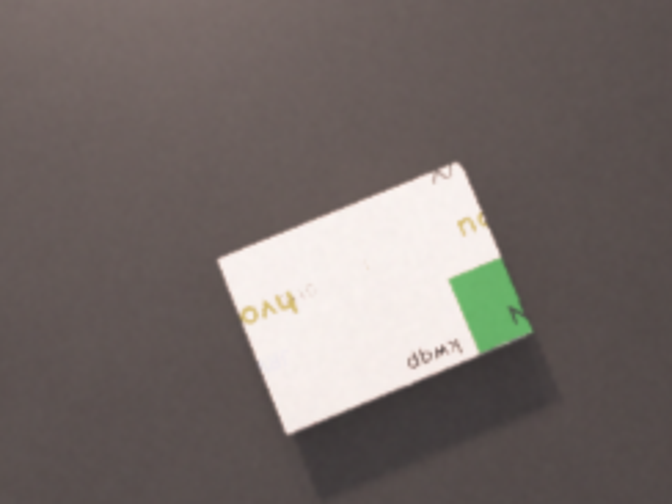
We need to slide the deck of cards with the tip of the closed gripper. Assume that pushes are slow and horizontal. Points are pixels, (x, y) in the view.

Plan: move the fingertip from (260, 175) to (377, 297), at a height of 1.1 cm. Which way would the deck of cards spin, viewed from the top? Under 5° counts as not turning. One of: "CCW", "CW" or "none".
none
